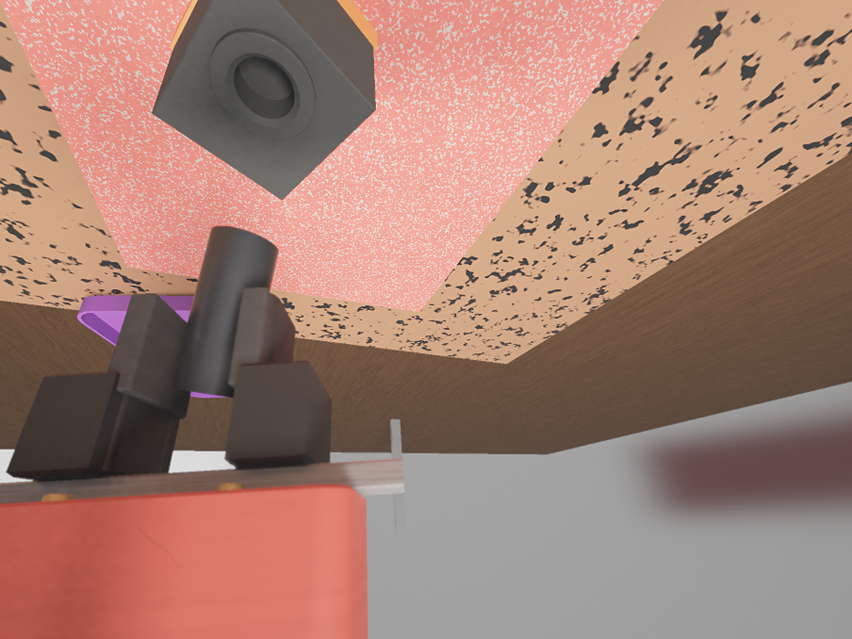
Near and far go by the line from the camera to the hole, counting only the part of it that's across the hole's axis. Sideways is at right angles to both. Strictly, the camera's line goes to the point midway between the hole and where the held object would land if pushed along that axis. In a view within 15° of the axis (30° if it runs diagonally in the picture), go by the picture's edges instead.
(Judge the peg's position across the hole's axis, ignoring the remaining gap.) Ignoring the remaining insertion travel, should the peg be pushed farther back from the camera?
No.
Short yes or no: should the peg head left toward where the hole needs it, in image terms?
Yes
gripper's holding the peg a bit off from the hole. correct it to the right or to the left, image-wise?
to the left
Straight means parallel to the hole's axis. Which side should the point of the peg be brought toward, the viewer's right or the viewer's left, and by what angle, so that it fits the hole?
The viewer's left, 4.3°
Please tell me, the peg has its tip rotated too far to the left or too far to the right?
Too far to the right.
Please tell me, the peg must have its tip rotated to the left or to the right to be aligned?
To the left.
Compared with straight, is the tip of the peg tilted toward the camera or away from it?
The tip is tilted 20.1° toward the camera.
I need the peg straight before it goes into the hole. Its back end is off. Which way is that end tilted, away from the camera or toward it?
Away from the camera.
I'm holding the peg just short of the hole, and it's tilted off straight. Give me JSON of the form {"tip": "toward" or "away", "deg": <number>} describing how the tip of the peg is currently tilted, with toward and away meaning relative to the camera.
{"tip": "toward", "deg": 20.1}
